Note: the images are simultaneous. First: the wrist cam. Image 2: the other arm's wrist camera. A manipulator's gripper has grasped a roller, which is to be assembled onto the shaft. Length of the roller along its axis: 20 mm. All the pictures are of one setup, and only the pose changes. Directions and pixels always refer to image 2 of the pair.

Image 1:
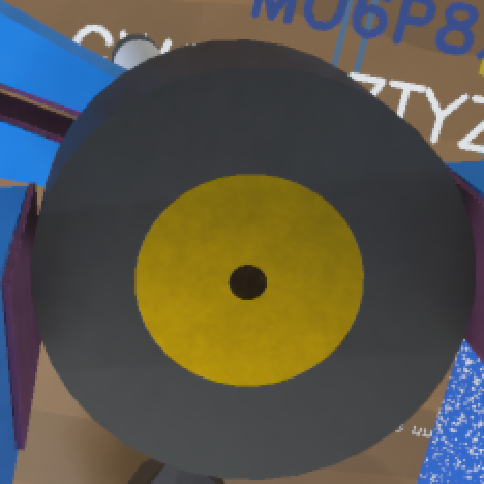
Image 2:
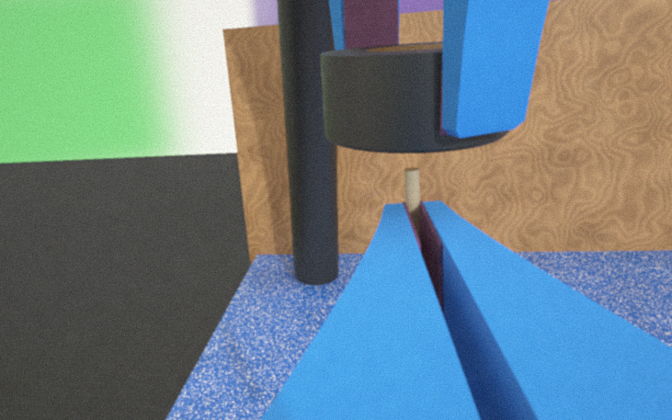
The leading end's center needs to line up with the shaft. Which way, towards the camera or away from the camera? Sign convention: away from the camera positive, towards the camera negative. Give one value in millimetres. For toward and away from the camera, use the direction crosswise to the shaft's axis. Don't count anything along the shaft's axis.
-4
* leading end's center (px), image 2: [413, 132]
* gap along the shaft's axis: 9 mm

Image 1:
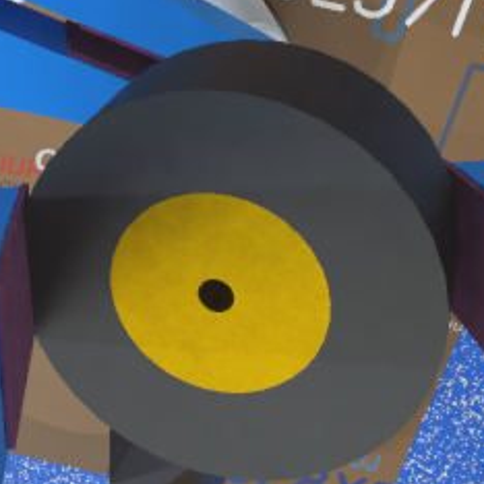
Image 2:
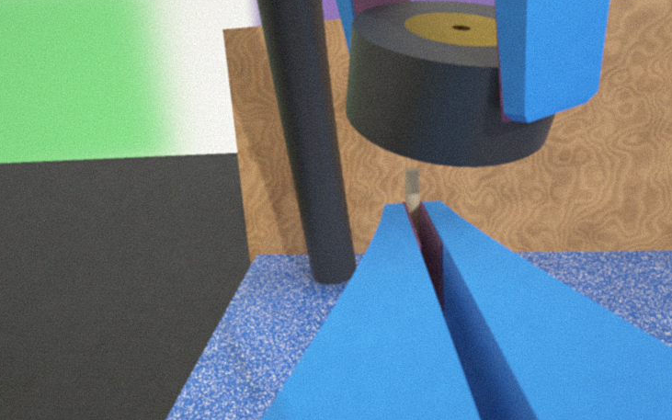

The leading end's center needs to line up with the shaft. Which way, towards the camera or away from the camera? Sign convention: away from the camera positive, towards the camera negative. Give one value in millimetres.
+4
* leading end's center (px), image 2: [442, 118]
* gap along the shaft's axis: 13 mm

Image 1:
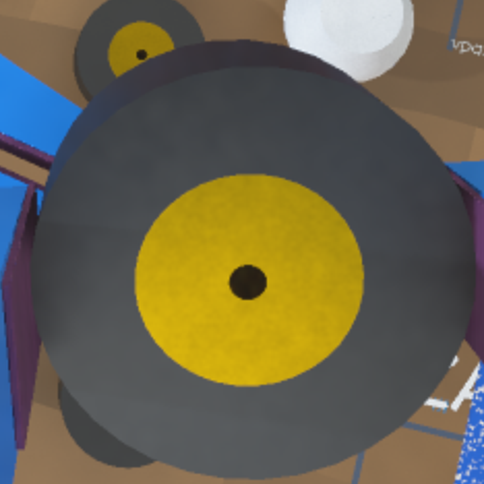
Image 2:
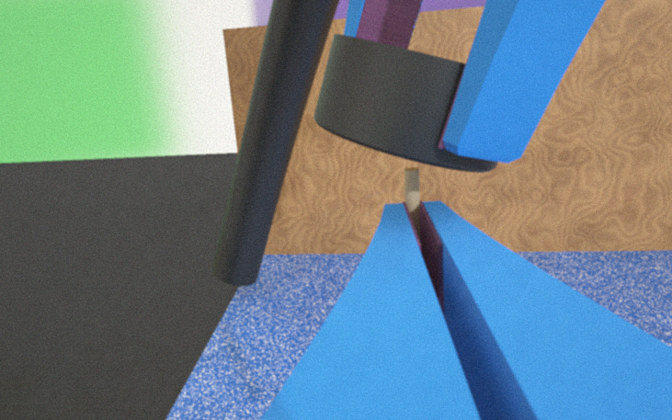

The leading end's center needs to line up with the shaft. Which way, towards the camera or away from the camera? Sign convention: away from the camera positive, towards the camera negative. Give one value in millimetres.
+1
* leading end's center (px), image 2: [401, 142]
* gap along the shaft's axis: 7 mm

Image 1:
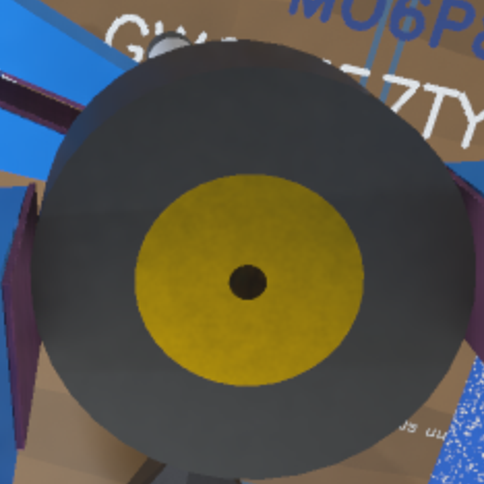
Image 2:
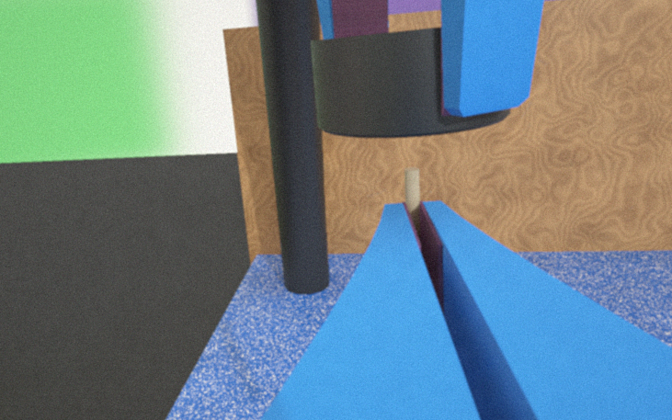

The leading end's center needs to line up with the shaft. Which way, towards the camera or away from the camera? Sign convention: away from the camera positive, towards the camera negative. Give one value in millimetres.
0
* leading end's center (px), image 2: [410, 119]
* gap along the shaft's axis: 12 mm

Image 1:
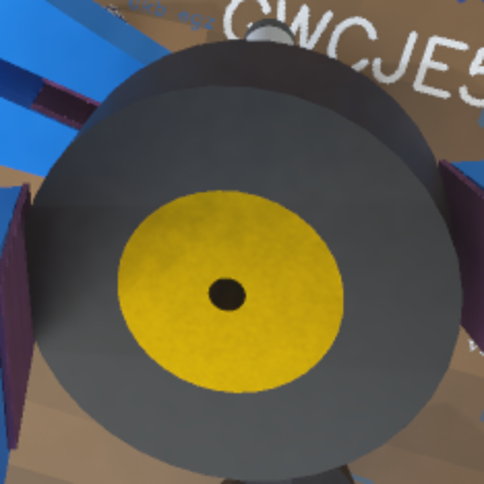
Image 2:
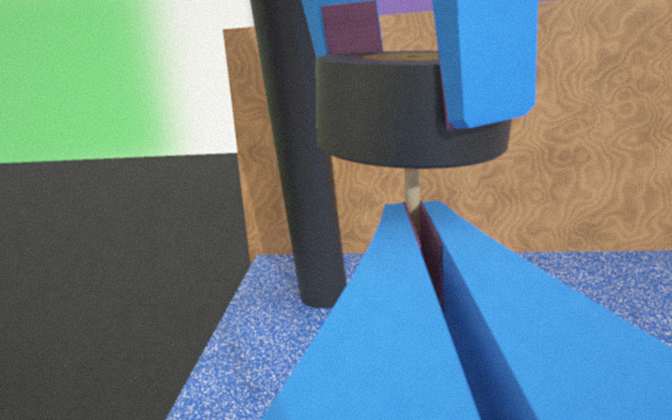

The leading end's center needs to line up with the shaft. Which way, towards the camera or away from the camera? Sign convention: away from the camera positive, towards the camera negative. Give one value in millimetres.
+2
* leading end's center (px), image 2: [408, 143]
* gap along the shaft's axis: 7 mm

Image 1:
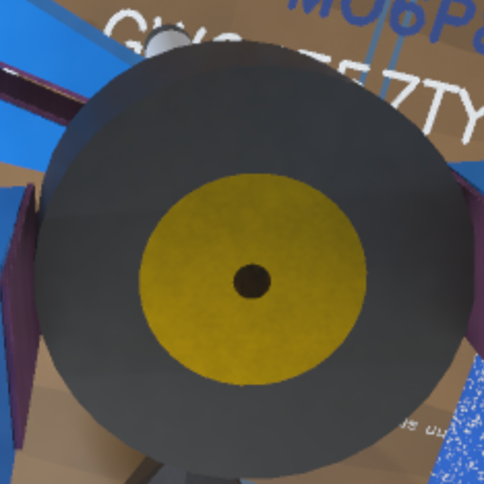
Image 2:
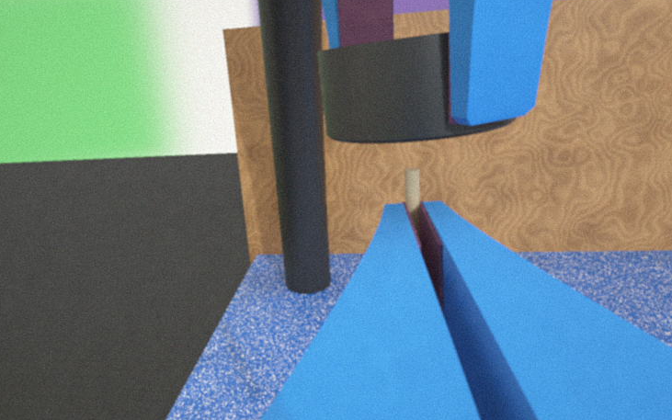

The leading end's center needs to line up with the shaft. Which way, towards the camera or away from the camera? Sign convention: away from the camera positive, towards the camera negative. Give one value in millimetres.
-1
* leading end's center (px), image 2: [417, 126]
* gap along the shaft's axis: 10 mm
